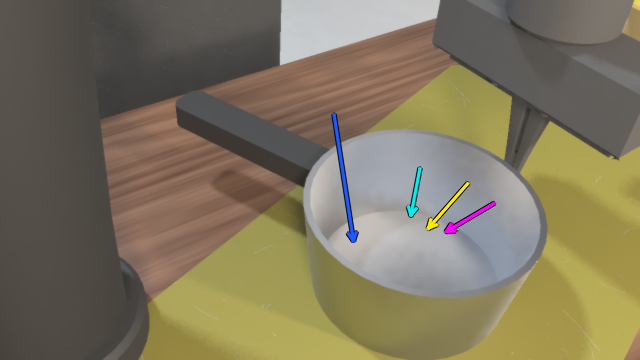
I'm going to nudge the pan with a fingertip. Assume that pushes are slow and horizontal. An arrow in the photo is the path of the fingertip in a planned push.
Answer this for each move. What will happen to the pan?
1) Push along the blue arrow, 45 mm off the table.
It slides, and turns counterclockwise by about 40° (seen from above).
